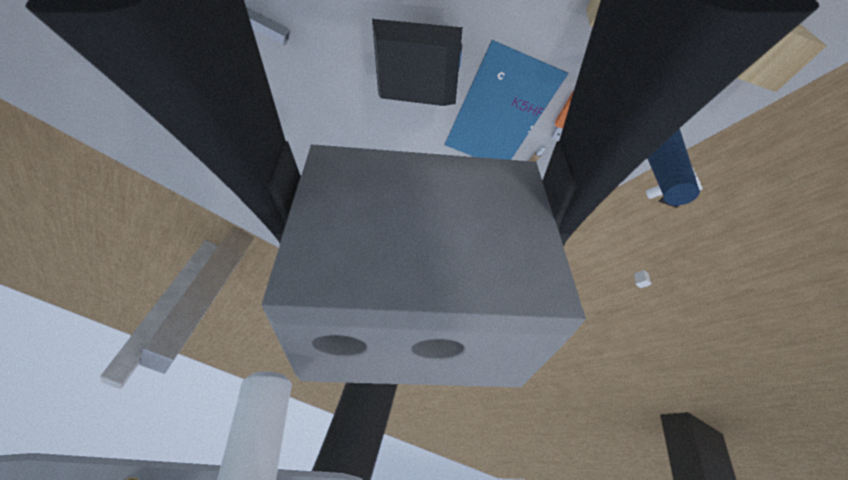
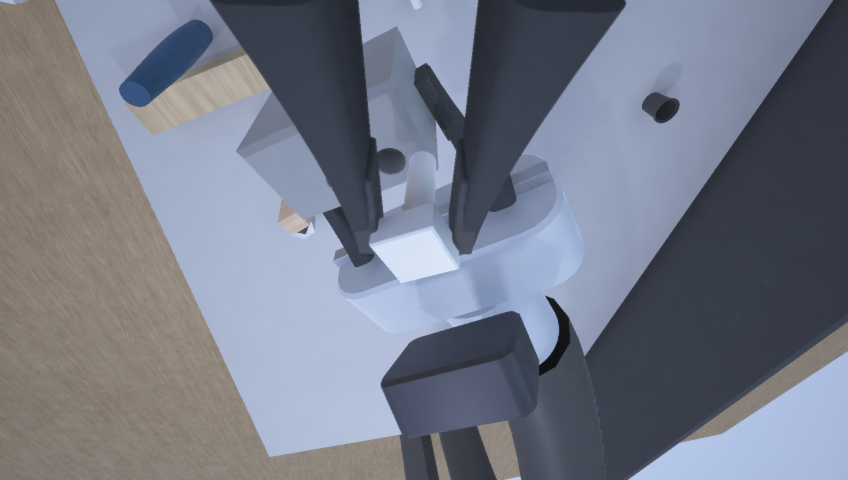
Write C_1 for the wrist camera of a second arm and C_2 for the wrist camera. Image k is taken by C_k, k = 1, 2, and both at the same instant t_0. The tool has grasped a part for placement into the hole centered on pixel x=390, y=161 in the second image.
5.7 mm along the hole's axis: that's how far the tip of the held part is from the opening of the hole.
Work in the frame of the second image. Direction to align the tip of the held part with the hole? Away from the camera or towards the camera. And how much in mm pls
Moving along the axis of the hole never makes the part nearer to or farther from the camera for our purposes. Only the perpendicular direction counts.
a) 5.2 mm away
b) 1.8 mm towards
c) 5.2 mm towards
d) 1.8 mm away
a
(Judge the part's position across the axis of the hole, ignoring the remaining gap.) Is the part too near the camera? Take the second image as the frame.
Yes
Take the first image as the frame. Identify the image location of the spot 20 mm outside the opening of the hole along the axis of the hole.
(320, 478)
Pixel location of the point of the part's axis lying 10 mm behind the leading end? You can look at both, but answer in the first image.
(254, 444)
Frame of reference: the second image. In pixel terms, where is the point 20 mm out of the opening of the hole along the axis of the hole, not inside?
(386, 204)
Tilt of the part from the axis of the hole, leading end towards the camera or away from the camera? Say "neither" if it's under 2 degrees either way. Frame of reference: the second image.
neither
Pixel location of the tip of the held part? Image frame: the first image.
(268, 376)
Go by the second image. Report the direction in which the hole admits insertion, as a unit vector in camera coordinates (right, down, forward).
[-0.01, -0.72, 0.69]
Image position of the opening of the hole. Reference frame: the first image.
(339, 347)
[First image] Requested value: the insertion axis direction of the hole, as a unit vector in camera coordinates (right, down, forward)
[0.00, -0.77, 0.64]
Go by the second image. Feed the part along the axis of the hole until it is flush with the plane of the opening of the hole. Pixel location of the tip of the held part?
(422, 149)
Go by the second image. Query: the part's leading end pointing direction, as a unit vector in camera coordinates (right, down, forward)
[0.05, -0.72, 0.69]
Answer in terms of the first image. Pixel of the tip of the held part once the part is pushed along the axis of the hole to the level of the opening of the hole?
(276, 344)
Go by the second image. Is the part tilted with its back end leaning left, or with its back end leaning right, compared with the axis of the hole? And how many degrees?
left, 2.9 degrees
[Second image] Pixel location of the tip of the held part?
(422, 160)
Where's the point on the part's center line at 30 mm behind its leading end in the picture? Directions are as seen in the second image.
(417, 235)
